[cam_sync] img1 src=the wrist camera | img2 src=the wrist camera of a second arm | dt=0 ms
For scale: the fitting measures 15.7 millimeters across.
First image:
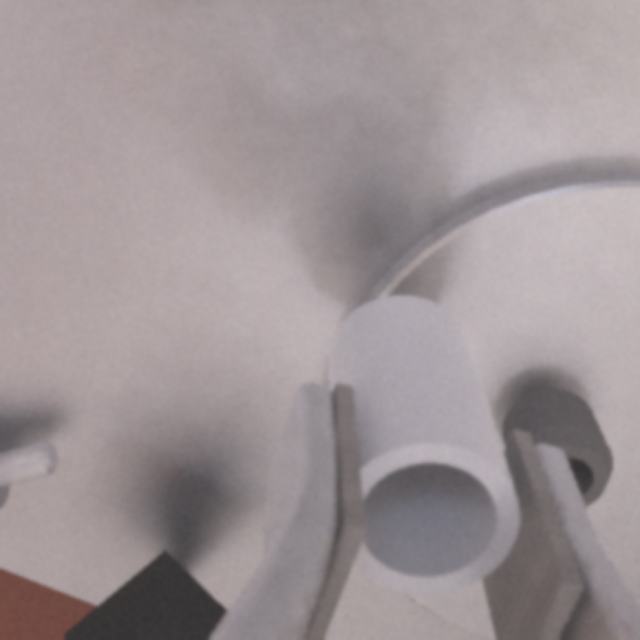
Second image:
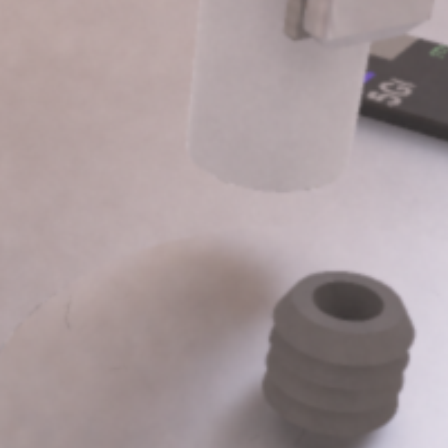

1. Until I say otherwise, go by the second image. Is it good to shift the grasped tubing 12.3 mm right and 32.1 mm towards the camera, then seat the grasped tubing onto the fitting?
Yes. It's already straight, so go ahead.
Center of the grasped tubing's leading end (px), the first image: (399, 358)
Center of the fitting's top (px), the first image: (568, 479)
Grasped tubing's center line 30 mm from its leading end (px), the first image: (423, 496)
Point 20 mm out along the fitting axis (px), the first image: (606, 577)
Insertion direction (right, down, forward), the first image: [0.01, -0.30, 0.96]
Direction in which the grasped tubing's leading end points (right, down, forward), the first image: [0.01, -0.30, 0.96]
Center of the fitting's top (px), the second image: (347, 300)
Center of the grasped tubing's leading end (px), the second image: (266, 153)
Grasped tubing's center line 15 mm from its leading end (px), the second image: (281, 44)
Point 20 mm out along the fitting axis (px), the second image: (380, 134)
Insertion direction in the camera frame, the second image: [-0.05, 0.81, 0.59]
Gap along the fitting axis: 0.2 mm
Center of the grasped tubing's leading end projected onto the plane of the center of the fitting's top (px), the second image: (266, 154)
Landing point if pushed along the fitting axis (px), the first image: (399, 357)
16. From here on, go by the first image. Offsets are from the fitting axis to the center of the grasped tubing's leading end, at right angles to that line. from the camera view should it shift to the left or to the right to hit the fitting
to the right
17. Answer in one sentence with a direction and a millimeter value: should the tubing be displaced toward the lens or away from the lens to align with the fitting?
It should be displaced 28.4 mm away from the lens.
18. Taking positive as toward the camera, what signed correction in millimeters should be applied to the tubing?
-28.4 mm
